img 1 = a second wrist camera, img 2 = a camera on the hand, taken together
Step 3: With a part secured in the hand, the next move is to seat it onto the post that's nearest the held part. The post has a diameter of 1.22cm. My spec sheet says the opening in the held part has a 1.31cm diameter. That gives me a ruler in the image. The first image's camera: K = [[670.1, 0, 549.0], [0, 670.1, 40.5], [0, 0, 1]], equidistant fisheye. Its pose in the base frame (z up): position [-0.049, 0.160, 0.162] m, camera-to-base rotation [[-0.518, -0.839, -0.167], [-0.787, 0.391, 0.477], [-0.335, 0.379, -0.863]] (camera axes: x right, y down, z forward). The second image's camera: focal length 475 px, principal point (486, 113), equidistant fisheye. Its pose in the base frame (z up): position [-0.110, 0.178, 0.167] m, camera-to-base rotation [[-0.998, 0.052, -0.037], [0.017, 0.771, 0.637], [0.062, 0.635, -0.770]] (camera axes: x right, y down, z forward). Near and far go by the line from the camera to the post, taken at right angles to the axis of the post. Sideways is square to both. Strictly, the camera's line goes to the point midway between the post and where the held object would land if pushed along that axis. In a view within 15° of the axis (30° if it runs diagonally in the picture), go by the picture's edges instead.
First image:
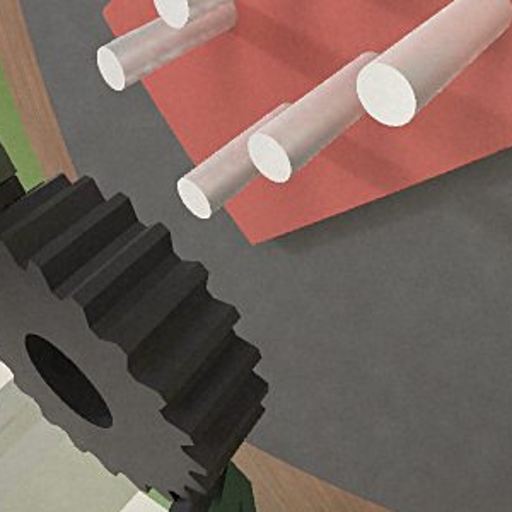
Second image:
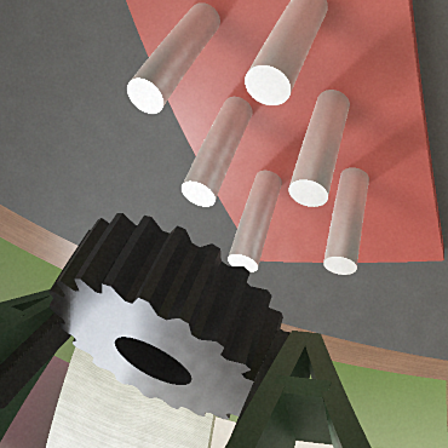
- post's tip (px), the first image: (385, 95)
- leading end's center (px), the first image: (136, 313)
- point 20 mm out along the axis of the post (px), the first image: (317, 153)
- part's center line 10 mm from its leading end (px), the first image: (83, 366)
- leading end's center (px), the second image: (179, 297)
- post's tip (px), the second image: (267, 85)
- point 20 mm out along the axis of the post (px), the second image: (241, 141)
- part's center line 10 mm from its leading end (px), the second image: (158, 346)
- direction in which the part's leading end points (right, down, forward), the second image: [-0.06, -0.51, 0.86]
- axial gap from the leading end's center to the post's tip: 58.7 mm
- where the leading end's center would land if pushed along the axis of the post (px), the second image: (267, 83)
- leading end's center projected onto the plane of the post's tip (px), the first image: (388, 94)
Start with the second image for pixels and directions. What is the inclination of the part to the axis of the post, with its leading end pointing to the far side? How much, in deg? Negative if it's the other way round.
+7
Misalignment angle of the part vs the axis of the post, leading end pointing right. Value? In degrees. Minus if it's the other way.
+5
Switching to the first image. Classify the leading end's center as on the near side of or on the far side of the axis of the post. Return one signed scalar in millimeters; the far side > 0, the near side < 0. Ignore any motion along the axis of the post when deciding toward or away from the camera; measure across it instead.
-0.7
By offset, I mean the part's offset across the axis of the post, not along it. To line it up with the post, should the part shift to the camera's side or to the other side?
the other side
